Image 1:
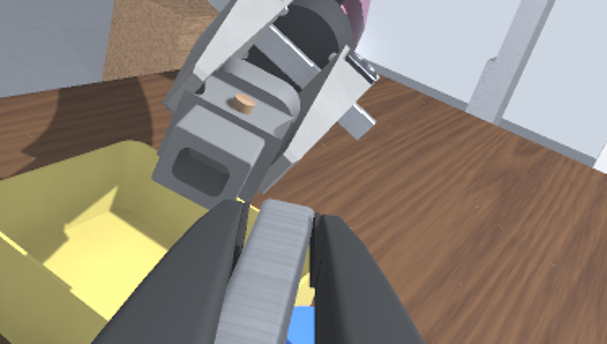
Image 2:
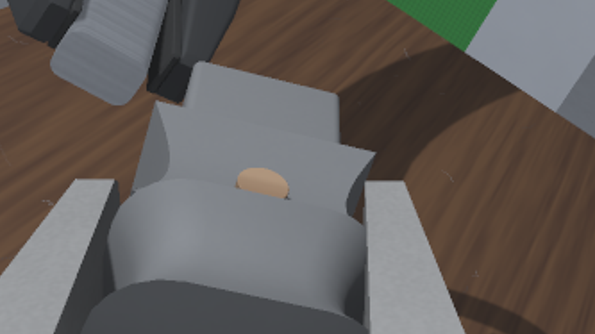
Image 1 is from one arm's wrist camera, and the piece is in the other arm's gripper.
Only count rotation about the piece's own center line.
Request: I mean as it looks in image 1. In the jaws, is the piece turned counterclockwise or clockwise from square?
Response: Counterclockwise
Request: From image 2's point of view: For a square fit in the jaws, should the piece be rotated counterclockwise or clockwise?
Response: Counterclockwise
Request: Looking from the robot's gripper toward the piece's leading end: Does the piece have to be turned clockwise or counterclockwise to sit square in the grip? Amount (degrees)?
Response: Counterclockwise, 16 deg
